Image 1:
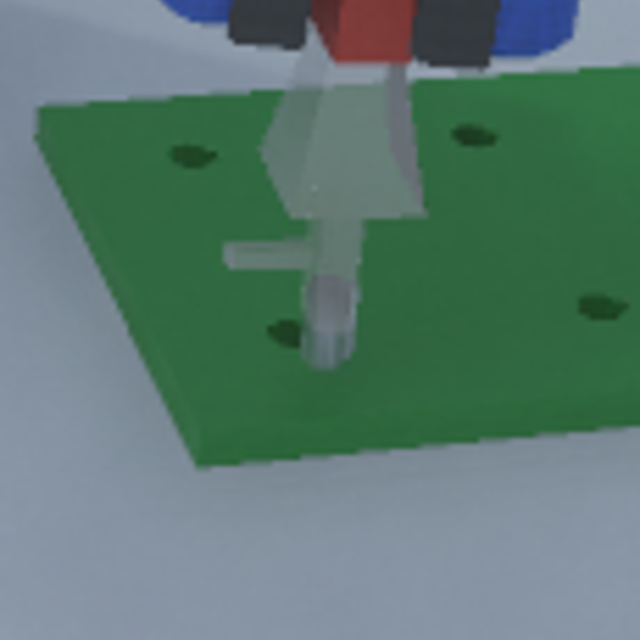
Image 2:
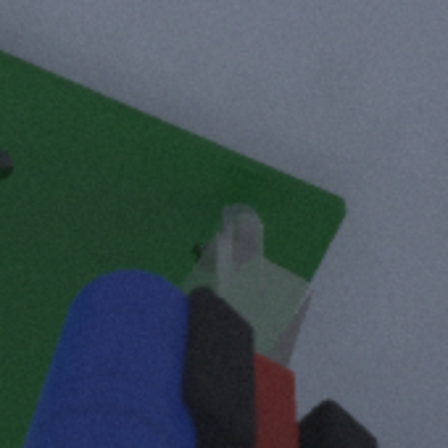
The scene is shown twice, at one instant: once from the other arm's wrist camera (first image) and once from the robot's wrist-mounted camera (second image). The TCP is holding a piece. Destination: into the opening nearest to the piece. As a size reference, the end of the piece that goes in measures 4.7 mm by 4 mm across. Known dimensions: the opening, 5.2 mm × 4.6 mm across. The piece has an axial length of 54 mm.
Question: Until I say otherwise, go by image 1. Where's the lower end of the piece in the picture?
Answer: [321, 358]

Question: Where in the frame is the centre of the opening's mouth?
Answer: [292, 333]

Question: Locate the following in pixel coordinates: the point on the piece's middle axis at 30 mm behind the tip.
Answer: [354, 66]

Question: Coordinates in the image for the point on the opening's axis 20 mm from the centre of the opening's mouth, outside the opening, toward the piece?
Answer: [316, 151]

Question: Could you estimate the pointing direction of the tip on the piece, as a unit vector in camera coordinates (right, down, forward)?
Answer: [-0.04, 0.91, 0.41]

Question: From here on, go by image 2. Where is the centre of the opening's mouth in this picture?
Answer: [213, 257]

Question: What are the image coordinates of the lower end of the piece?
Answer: [241, 216]

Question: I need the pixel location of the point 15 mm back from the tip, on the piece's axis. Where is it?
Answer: [238, 284]

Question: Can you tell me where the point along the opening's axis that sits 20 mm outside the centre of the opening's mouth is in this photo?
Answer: [206, 348]

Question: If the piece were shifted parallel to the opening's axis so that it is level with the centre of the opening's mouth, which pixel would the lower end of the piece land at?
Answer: [241, 206]

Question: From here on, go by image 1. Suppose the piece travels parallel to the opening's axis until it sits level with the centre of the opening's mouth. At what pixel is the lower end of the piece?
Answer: [317, 385]

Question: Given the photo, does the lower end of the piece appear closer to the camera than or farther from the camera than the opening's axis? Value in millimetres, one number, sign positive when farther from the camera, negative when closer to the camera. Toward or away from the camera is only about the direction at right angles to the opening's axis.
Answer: -7.8

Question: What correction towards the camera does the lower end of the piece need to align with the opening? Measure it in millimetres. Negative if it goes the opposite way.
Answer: -7.8

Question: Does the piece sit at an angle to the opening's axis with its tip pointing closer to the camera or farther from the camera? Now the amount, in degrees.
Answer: Closer, 2°

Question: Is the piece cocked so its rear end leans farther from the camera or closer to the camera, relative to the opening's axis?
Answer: Farther

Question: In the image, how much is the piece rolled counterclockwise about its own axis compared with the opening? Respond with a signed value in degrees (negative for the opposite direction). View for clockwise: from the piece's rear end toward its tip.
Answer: -6

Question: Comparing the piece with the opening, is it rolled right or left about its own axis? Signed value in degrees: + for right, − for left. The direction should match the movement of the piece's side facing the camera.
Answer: -6

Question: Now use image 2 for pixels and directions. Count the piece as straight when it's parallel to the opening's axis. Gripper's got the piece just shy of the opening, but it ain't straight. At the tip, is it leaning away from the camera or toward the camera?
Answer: Toward
